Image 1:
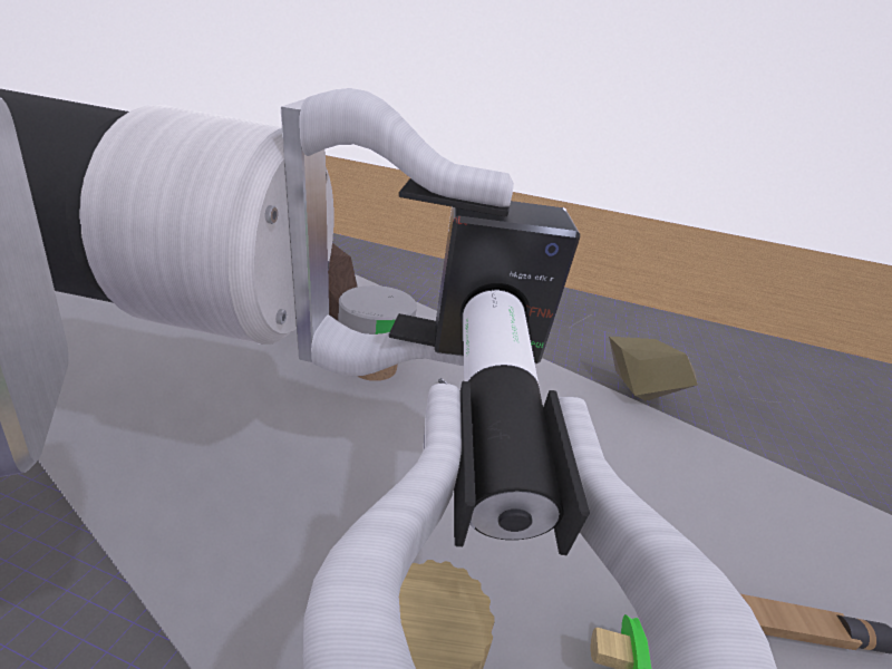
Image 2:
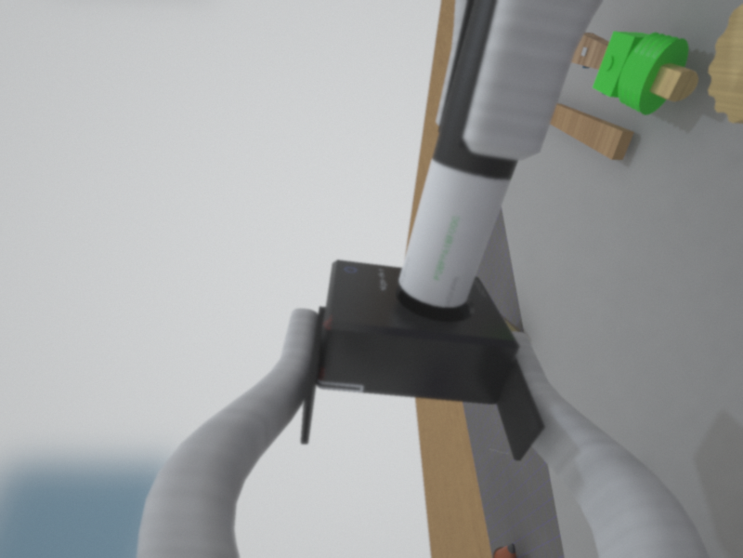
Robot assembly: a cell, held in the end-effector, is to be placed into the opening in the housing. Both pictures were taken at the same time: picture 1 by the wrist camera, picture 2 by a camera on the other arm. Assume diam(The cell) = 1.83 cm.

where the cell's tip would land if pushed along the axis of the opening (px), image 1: [492, 309]
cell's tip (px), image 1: [493, 315]
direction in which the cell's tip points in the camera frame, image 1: [0.02, -0.62, 0.79]

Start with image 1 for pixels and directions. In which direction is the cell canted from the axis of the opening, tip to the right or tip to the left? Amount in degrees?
1 deg right
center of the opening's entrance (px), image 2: [434, 299]
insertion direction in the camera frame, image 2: [-0.15, 0.88, 0.46]
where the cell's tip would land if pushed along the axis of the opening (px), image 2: [429, 300]
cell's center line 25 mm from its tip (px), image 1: [499, 372]

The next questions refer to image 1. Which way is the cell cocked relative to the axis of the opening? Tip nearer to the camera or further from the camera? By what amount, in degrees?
3 deg nearer
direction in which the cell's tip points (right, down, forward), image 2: [-0.20, 0.87, 0.46]
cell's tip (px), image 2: [432, 288]
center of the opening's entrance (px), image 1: [495, 313]

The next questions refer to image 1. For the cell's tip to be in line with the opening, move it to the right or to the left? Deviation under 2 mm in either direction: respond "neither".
neither

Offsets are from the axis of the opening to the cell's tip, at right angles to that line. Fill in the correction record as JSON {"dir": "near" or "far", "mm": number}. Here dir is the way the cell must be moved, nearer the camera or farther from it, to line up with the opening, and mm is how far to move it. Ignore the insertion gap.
{"dir": "far", "mm": 1.9}
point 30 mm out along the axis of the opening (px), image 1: [504, 377]
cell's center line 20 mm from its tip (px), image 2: [455, 218]

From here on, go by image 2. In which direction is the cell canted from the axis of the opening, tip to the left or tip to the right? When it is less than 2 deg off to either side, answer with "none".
left

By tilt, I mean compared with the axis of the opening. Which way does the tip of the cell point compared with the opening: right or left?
Left

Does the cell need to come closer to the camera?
No.

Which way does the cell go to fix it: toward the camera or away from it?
Away from the camera, 1.5 mm.
